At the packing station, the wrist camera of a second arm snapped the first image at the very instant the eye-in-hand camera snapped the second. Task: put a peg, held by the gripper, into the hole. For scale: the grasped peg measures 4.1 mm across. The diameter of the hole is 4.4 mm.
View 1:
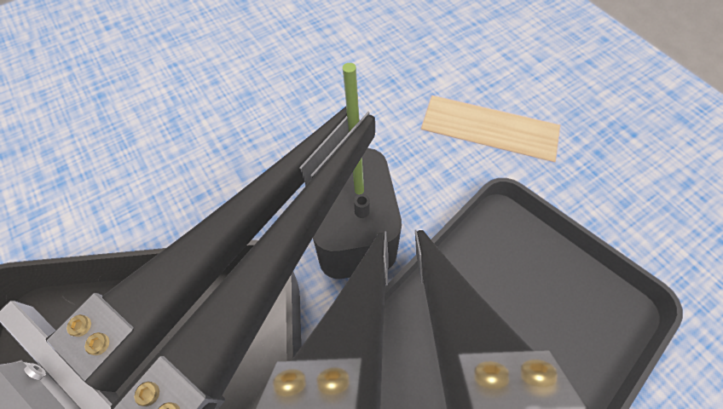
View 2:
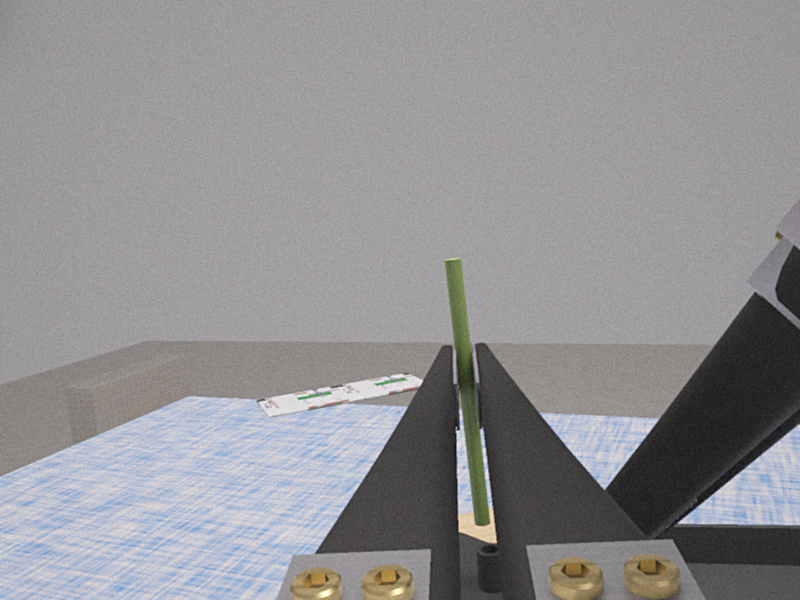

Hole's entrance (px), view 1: (361, 200)
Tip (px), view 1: (359, 190)
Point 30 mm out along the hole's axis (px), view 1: (361, 161)
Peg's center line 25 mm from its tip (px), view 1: (356, 155)
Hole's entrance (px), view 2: (489, 549)
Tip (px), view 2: (482, 522)
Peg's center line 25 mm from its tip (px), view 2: (471, 429)
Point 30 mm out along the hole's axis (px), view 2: (482, 437)
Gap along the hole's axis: 7.3 mm
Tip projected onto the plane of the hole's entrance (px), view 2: (484, 549)
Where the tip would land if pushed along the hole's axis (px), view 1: (359, 198)
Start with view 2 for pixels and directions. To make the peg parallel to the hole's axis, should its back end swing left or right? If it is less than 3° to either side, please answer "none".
none
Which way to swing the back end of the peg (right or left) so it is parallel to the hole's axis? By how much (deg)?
2° right
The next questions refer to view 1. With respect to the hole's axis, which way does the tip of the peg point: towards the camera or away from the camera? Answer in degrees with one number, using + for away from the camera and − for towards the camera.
-1
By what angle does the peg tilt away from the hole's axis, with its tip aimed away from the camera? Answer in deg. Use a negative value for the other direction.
-1
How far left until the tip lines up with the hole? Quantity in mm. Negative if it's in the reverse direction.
-1.0
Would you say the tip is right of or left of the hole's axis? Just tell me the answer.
Left
